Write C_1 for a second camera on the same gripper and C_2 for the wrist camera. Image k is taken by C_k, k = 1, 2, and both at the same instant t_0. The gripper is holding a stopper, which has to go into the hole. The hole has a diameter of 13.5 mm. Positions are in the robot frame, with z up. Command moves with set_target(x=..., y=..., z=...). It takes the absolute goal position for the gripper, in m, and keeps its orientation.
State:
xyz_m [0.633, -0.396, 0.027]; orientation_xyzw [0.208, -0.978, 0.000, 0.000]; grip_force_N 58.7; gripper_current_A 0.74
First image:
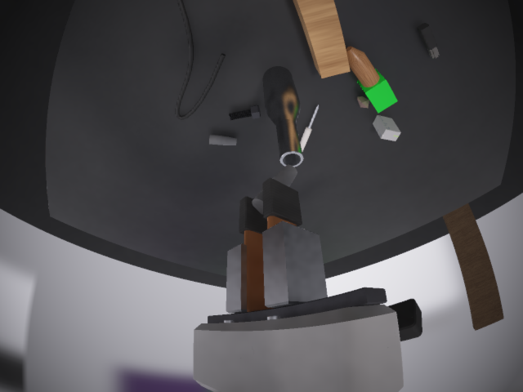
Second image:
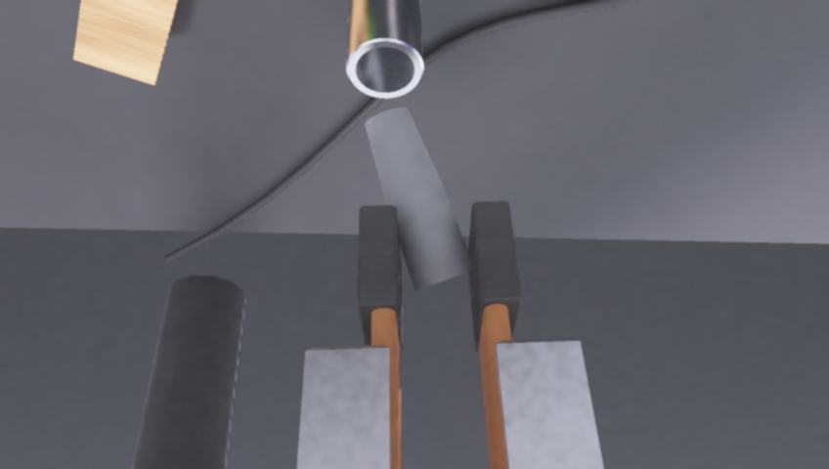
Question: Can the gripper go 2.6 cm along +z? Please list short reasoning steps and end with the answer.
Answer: Now at [0.633, -0.396, 0.027]
Move by [0.000, 0.000, 0.026]
x: 0.633 + 0.000 = 0.633
y: -0.396 + 0.000 = -0.396
z: 0.027 + 0.026 = 0.053
Answer: set_target(x=0.633, y=-0.396, z=0.053)
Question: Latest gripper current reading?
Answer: 0.74 A
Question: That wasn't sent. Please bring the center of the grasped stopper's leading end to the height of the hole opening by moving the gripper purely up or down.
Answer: set_target(x=0.633, y=-0.396, z=0.015)
